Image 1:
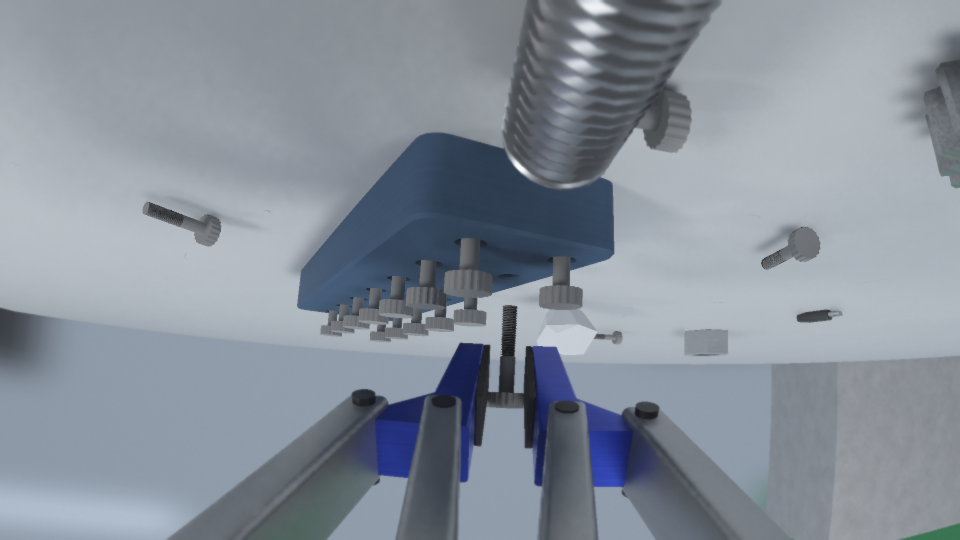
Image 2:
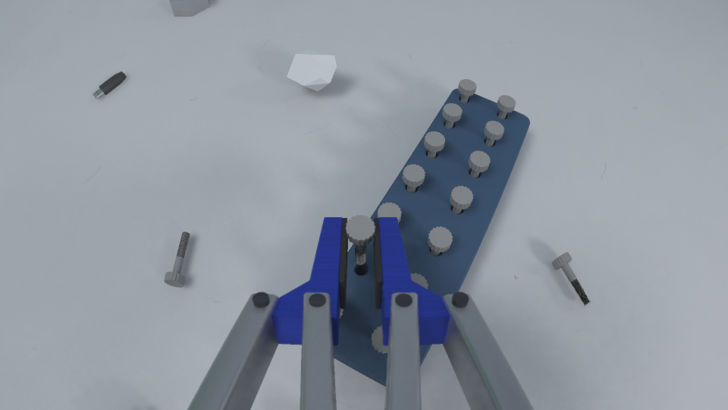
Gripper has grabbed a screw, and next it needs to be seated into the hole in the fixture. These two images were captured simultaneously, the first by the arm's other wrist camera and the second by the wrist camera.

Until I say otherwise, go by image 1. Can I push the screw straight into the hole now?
Yes. It's lined up and straight, so push it straight in.
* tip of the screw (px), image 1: (510, 306)
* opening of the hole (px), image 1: (510, 276)
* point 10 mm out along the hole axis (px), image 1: (508, 315)
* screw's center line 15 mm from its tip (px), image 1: (507, 364)
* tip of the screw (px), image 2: (360, 260)
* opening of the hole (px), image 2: (361, 268)
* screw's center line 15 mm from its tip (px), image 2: (360, 242)
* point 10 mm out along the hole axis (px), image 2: (361, 257)
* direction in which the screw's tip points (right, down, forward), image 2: [0.00, 0.54, 0.84]
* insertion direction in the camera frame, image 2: [0.00, 0.54, 0.84]
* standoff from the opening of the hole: 7.7 mm
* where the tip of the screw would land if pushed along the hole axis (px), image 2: (360, 268)
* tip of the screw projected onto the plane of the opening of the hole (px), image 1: (511, 277)
